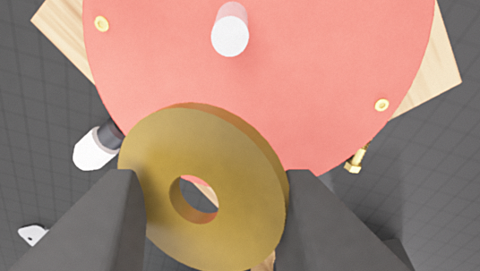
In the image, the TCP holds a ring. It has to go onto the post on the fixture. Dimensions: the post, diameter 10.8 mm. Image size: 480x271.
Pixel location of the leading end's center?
(202, 190)
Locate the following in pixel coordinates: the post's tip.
(229, 37)
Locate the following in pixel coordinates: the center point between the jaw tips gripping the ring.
(209, 188)
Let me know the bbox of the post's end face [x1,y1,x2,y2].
[211, 16, 248, 56]
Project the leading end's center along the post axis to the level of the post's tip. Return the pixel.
(216, 100)
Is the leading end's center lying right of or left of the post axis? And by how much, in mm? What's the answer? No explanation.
1.1 mm left
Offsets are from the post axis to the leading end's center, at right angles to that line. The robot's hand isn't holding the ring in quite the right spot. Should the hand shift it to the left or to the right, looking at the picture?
It should shift it to the right.
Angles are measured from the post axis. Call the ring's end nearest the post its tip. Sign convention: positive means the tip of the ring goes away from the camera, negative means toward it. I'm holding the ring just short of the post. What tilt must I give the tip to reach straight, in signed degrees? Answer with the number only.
-6
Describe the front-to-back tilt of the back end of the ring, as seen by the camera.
Leaning toward the camera
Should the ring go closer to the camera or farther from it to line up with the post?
Closer
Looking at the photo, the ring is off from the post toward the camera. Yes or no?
No
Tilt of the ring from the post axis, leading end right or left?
Right
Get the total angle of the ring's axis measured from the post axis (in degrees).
22
